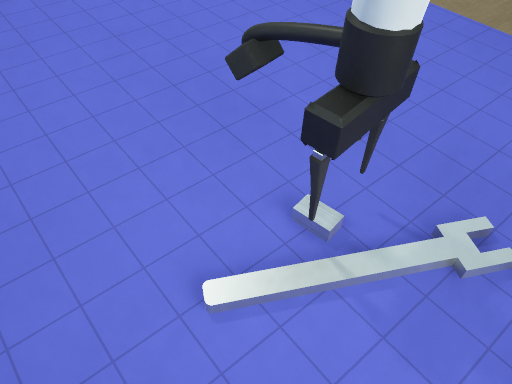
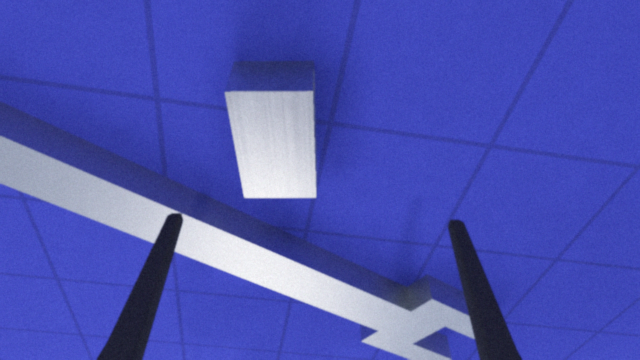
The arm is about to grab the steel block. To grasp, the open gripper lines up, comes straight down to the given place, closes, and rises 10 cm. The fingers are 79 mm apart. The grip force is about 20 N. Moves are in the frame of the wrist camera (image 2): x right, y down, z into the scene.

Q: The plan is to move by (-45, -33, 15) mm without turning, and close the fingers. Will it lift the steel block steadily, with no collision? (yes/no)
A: no
